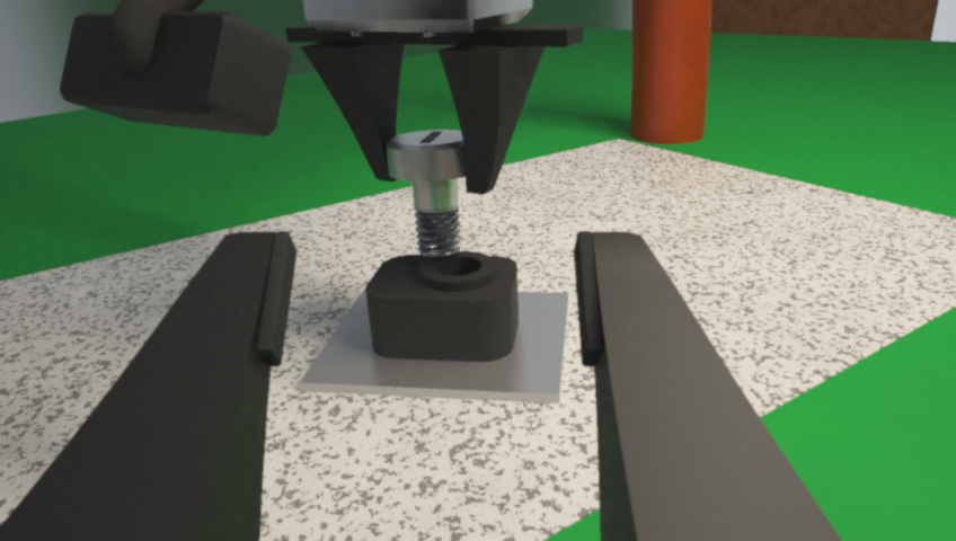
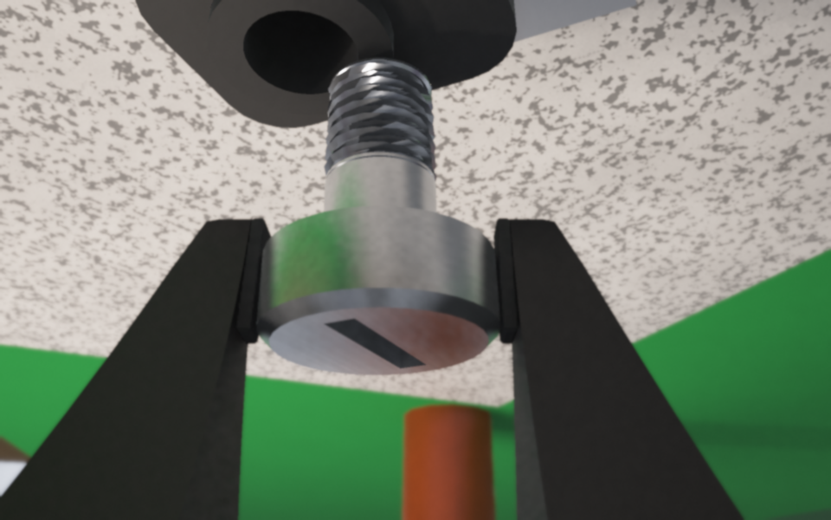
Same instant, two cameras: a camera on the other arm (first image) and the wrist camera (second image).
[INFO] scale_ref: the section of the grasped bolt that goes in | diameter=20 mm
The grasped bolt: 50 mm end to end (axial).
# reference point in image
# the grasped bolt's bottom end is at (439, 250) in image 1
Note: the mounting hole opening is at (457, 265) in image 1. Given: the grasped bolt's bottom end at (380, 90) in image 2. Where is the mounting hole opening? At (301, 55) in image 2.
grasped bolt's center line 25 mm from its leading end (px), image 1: (435, 195)
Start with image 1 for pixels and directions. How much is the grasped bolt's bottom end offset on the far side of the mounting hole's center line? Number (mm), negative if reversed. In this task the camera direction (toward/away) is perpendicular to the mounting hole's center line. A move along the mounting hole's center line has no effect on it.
14
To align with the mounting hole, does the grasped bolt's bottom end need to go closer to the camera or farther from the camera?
closer
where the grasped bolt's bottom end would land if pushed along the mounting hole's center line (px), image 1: (439, 255)
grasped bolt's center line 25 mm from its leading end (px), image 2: (380, 206)
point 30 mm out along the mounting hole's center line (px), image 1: (453, 198)
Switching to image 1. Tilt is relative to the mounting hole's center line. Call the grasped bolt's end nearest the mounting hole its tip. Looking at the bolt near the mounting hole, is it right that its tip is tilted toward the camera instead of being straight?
Yes
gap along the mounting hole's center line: 2 mm
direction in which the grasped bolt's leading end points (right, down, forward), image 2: [-0.02, -0.90, 0.43]
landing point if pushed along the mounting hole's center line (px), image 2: (381, 81)
